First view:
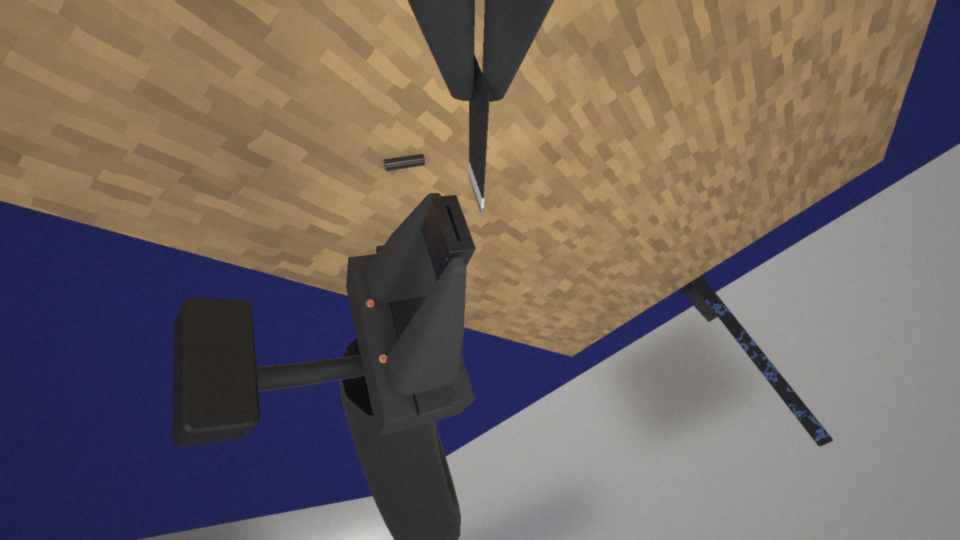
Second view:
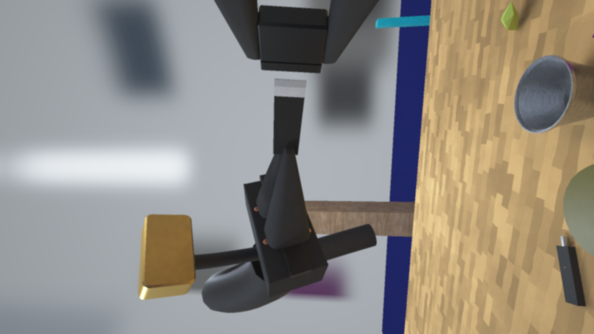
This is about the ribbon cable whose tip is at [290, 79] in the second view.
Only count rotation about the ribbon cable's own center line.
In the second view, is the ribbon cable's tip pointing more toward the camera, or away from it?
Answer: toward

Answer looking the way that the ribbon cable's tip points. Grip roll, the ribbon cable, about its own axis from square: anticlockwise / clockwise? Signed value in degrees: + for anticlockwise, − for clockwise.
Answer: 17

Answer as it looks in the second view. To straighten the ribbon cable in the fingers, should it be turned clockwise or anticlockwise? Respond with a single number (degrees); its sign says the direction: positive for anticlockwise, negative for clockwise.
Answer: 17

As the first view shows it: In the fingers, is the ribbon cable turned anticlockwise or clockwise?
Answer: anticlockwise

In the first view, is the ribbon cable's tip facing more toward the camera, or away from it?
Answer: away

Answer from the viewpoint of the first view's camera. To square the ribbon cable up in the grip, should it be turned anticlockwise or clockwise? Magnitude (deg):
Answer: 17° clockwise
